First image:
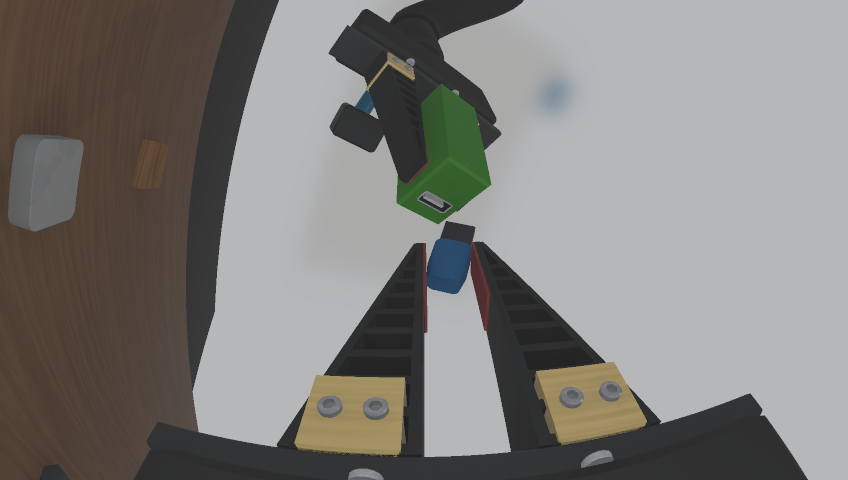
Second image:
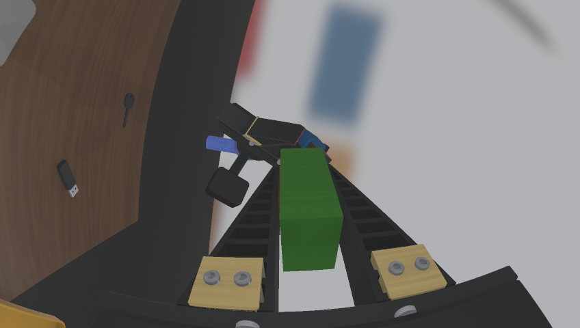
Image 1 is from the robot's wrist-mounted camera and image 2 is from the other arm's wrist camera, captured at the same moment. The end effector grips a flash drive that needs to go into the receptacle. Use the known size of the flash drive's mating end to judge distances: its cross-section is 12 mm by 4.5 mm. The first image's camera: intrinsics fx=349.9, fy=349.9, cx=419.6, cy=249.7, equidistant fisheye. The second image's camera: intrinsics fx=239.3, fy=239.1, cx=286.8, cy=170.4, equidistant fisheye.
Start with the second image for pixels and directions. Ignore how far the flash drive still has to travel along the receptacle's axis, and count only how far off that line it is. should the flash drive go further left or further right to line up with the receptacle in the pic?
further left
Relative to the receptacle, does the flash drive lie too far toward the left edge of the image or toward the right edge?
It lies too far toward the right edge.
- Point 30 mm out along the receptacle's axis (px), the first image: [437, 268]
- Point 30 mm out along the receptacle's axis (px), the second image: [298, 142]
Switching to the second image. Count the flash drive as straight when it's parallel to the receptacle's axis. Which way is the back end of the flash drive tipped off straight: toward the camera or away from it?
The back end is tipped toward the camera.
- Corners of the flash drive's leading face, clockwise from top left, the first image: [446, 220], [475, 226], [474, 234], [445, 228]
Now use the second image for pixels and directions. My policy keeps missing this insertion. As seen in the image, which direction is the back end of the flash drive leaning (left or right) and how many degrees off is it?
Left, 15 degrees
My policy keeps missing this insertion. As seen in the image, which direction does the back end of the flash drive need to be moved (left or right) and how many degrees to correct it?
Right, 15 degrees
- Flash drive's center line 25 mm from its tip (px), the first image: [445, 275]
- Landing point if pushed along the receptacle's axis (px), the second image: [324, 163]
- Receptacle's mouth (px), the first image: [435, 202]
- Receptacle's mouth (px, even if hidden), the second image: [301, 164]
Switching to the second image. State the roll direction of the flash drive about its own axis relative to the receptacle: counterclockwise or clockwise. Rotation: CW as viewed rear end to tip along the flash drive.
Counterclockwise
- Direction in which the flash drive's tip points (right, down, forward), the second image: [0.31, 0.57, -0.76]
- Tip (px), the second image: [323, 158]
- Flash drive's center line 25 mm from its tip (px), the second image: [307, 138]
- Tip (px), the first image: [460, 227]
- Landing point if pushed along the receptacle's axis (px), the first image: [459, 216]
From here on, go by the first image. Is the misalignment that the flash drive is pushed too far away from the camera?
Yes
